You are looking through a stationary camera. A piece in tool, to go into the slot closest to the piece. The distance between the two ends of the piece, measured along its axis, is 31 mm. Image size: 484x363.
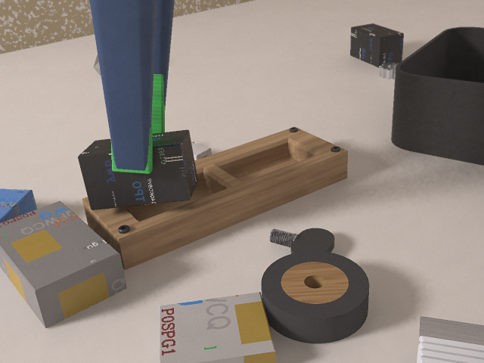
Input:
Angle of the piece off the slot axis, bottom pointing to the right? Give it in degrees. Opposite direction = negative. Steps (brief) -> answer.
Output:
Bottom at (146, 195)
10 mm back along its center line: (142, 179)
If it were straight, that would be at (143, 179)
The difference has a component of 0.9 px to the left
At about 1.86 px/mm, that's 0.9 / 1.86 = 0.5 mm
Its upper end leans asin(0.5 / 10) = 3° that way, so its bottom points to the right
=> 3
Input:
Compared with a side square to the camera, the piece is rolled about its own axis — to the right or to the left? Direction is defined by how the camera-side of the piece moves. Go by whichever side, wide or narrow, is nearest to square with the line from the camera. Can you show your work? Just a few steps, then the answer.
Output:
Across its bottom, its midline runs from (100, 200) to (193, 190)
Square to the camera, that would run from (98, 206) to (193, 185)
So it's rolled about 18° to the left
=> Left
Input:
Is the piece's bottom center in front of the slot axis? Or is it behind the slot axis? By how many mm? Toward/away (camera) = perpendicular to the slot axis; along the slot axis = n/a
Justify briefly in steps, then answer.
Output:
Bottom at (146, 195), slot at (174, 192)
Gap along the axis ≈ 6.2 mm
Pushed straight in, it lands at (148, 205)
Its miss has a component of 9.1 px toward the viewer
Scale that way ≈ 0.85 px/mm
Offset = 9.1 / 0.85 = 10.7 mm
=> In front, 10.7 mm
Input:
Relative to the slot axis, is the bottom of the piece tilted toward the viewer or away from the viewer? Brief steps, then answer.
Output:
If it were straight, the piece would be seen about 62° from end-on
It's seen about 70° from end-on
Its upper end leans 70 - 62 = 8° away from the viewer, so its bottom points toward the viewer
=> Toward
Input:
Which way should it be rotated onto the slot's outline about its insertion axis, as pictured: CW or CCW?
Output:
CCW
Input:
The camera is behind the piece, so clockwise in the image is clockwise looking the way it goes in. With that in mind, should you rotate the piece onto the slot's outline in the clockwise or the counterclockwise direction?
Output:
Rotate it in the counterclockwise direction.
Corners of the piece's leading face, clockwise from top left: (107, 191), (196, 182), (189, 200), (92, 210)
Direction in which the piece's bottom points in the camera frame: [0.14, 0.93, 0.35]
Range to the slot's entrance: 33.1 cm
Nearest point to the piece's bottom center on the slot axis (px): (172, 182)
